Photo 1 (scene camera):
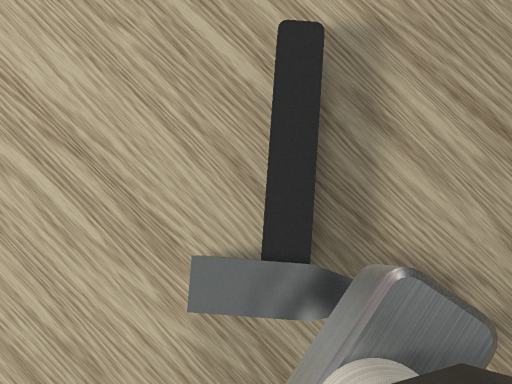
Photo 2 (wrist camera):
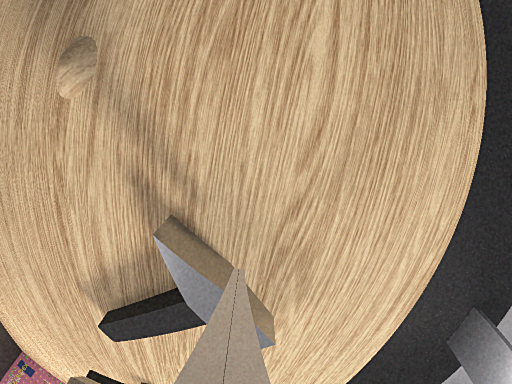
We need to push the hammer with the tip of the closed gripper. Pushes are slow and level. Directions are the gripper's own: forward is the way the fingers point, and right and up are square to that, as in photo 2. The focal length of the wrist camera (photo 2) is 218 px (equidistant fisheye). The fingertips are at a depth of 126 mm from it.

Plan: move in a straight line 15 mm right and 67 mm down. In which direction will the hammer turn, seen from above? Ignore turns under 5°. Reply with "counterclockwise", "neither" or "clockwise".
clockwise

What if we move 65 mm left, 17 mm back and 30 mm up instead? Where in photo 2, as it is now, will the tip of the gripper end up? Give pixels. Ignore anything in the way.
[118, 235]

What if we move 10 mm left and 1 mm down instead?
[222, 272]

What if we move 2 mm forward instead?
[239, 269]

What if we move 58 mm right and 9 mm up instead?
[334, 257]
